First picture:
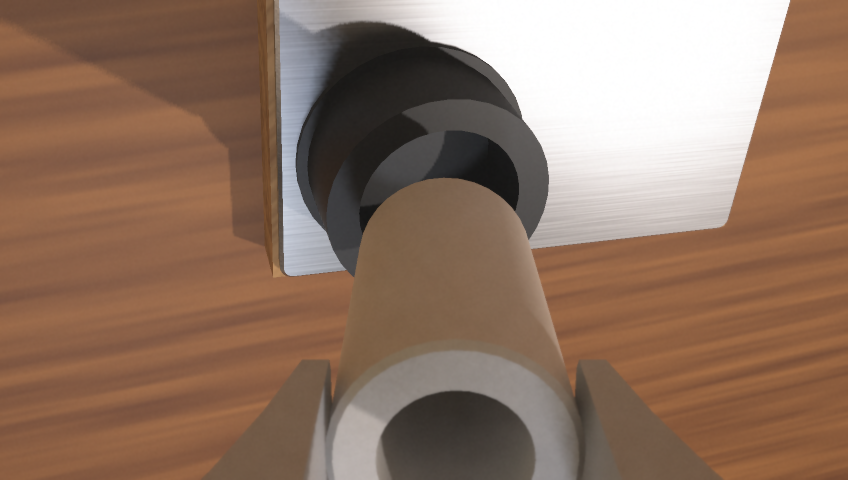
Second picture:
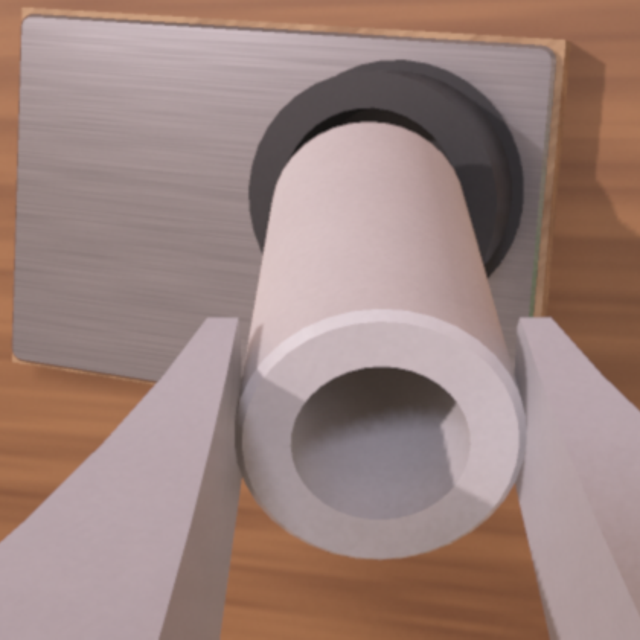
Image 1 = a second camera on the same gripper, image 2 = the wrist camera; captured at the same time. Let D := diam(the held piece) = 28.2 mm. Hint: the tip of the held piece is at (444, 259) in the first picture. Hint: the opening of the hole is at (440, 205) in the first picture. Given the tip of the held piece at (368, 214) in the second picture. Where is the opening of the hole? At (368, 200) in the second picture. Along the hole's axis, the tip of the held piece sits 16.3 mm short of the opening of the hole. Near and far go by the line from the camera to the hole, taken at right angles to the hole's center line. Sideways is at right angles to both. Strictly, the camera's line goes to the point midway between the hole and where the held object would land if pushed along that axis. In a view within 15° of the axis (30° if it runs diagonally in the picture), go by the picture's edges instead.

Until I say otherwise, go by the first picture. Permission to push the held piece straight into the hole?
Not yet. Tilt the held piece's tail end 8° right and 20° farther from the camera, pivoting on its tip. Move the held piece 3.9 mm right and 1.9 mm farther from the camera. Then slide it straight in.
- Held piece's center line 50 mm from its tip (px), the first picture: (453, 418)
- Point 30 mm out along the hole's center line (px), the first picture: (497, 306)
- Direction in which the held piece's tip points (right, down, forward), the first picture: [0.00, -0.35, 0.94]
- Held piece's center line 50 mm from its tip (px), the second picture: (377, 396)
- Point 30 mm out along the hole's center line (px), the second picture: (310, 225)
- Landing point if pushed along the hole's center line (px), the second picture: (394, 201)
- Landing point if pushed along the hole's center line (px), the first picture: (417, 208)

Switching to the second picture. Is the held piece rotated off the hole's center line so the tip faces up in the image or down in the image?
Up

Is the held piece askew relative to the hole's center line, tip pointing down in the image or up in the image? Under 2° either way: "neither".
Up
